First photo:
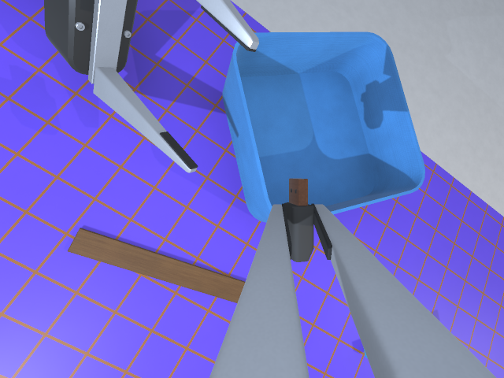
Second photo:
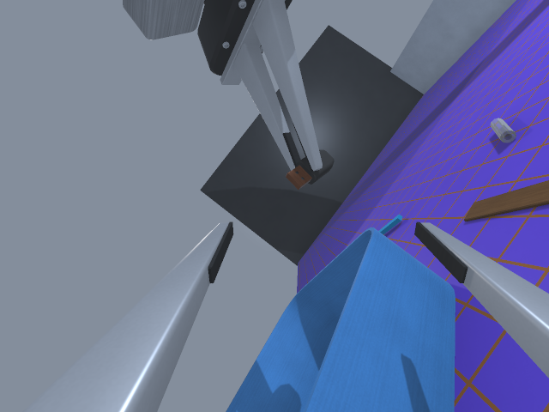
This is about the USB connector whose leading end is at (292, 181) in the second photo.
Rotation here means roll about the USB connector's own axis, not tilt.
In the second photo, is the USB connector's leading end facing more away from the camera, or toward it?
Toward
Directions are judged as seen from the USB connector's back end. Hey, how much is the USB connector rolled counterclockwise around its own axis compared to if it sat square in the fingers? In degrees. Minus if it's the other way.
-16
